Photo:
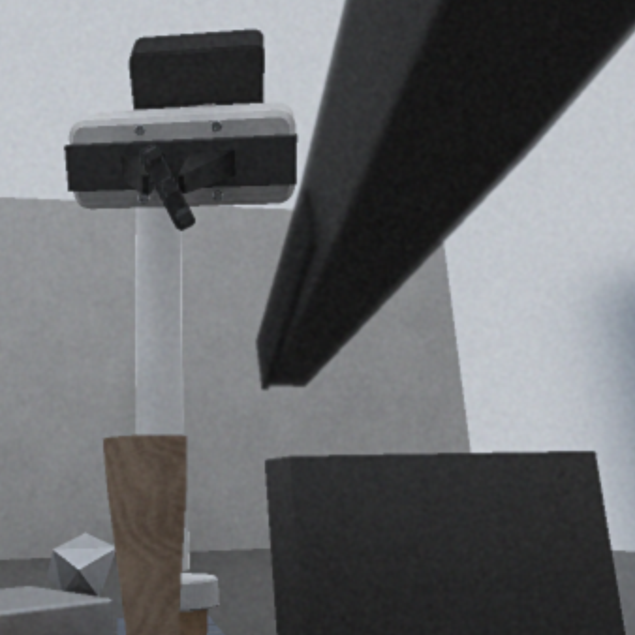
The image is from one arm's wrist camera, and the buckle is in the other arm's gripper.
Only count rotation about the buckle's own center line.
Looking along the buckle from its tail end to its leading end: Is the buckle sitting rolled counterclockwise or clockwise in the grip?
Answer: clockwise
